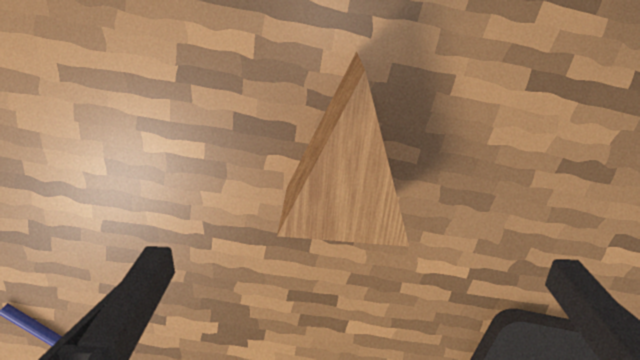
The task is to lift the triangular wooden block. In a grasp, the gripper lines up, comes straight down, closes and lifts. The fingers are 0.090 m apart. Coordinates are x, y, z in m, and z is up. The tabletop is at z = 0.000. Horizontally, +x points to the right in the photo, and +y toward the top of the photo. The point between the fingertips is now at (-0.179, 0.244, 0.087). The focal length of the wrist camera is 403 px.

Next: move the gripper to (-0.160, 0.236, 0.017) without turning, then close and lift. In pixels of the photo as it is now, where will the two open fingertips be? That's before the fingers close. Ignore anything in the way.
(284, 170) and (506, 177)

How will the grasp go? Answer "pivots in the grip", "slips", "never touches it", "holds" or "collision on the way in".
holds

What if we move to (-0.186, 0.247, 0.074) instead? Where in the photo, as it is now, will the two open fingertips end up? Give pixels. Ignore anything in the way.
(163, 220) and (498, 231)

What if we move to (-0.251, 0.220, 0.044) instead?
(30, 238) and (275, 246)

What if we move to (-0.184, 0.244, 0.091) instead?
(147, 269) and (534, 282)

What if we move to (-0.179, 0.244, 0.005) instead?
(240, 142) and (452, 148)

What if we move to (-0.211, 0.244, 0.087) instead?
(45, 258) and (416, 270)
